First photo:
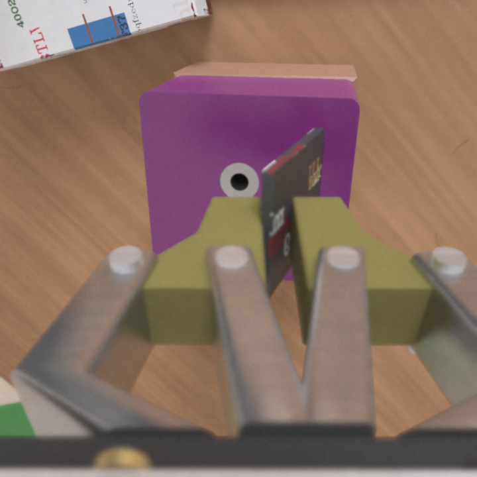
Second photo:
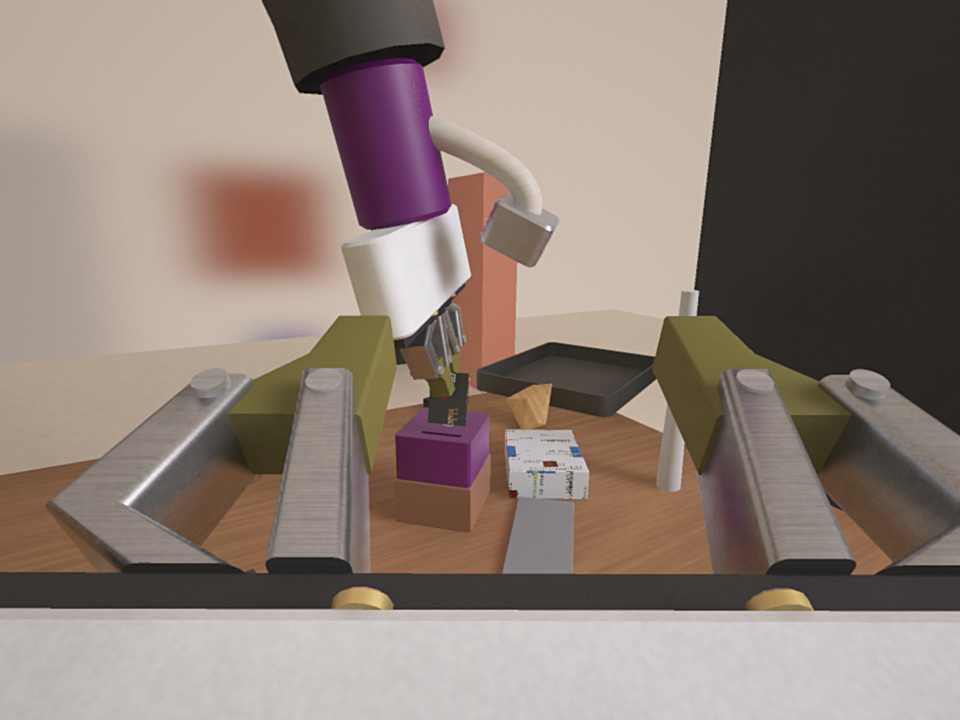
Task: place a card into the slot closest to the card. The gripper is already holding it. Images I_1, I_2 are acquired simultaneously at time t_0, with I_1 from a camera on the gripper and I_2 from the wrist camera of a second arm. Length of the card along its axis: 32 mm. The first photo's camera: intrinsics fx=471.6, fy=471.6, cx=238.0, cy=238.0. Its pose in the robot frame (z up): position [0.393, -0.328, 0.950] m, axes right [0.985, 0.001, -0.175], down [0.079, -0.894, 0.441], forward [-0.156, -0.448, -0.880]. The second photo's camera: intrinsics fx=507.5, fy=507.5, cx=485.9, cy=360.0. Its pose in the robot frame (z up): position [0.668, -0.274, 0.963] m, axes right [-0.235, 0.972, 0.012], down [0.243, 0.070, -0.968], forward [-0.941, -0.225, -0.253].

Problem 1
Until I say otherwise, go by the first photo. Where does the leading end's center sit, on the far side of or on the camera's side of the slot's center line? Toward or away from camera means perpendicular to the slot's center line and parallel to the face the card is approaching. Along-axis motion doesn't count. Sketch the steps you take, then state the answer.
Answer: The first photo: leading end at [315, 180], slot at [312, 186]
The second photo: leading end at [446, 424], slot at [440, 434]
Let g be the gap along the axis, d the offset away from the first photo's camera, and s the offset to the right in the first photo
s ≈ 0.6 mm
In the first photo it looks -1.3 mm out along the axis: 0.34 g + 0.94 d - 0.01 s = -1.3
In the second photo it looks 5.9 mm out along the axis: 0.92 g + 0.13 d - 0.37 s = 5.9
Solving: g = 7.2 mm, d = -4.0 mm
=> Camera's side
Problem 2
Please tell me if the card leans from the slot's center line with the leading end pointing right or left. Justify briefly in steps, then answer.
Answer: Leading end at [315, 180]
30 mm back along its center line: [269, 234]
If it were straight, that would be at [310, 239]
The difference has a component of 41.1 px left
At about 5.83 px/mm, that's 41.1 / 5.83 = 7.0 mm
Its rear end leans asin(7.0 / 30) = 13° that way, so its leading end points right
=> Right
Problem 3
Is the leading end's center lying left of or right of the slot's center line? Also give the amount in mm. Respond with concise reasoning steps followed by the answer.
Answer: Leading end at [315, 180], slot at [312, 186]
Gap along the axis ≈ 7.2 mm
Pushed straight in, it lands at [316, 170]
Its miss has a component of 2.5 px right
Scale that way ≈ 4.18 px/mm
Offset = 2.5 / 4.18 = 0.6 mm
=> Right, 0.6 mm
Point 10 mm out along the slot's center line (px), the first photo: [311, 201]
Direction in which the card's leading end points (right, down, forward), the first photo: [0.40, -0.41, 0.82]
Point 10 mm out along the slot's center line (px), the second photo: [440, 418]
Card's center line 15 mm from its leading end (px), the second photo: [448, 399]
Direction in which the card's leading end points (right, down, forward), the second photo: [-0.07, 1.00, 0.02]
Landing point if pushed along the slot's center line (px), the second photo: [446, 435]
